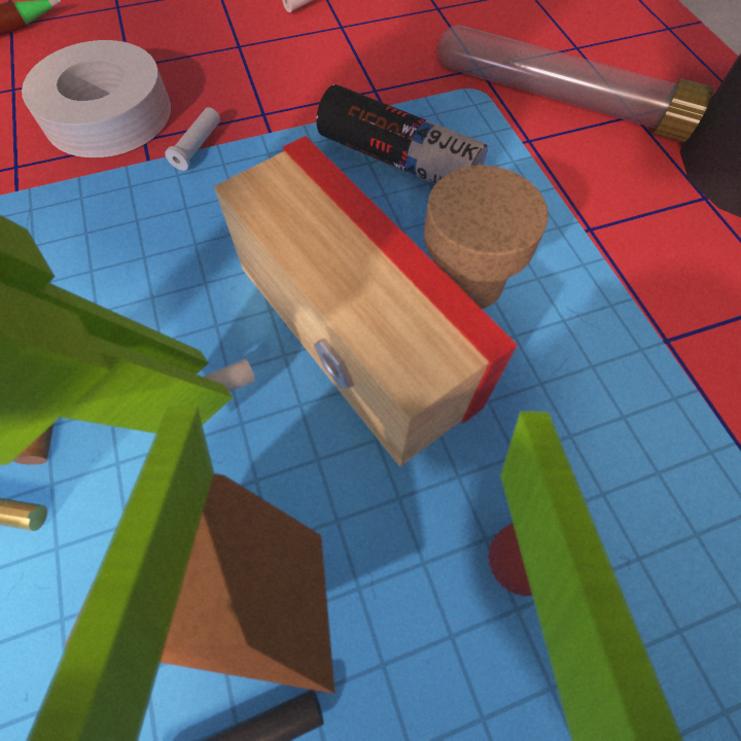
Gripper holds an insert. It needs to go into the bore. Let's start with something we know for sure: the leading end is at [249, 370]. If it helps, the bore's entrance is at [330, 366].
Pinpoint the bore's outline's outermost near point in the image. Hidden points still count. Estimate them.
[333, 364]
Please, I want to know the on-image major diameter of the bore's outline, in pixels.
30 px
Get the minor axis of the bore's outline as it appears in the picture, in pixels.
6 px
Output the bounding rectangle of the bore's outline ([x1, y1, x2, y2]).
[321, 353, 339, 378]
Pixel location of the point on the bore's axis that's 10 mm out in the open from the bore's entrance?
[302, 384]
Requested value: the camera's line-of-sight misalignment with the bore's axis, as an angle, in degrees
78°
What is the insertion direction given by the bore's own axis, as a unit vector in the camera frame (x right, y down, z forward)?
[0.80, -0.54, 0.27]
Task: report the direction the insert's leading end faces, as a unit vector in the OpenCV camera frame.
[0.85, -0.40, 0.36]
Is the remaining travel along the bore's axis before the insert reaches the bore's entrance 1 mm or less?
No
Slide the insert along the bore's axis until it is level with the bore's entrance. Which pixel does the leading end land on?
[300, 338]
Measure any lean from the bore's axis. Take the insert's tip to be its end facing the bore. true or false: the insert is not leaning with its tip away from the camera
false
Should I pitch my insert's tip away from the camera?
No.
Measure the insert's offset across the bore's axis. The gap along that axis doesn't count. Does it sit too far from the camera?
Yes.
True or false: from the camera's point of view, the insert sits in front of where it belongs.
False
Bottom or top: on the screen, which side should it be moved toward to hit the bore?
bottom
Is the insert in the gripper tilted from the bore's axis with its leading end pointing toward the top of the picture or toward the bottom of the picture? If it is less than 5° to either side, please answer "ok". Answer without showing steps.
Down
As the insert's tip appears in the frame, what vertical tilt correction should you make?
Tip tilted up
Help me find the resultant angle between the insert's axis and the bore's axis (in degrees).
10°
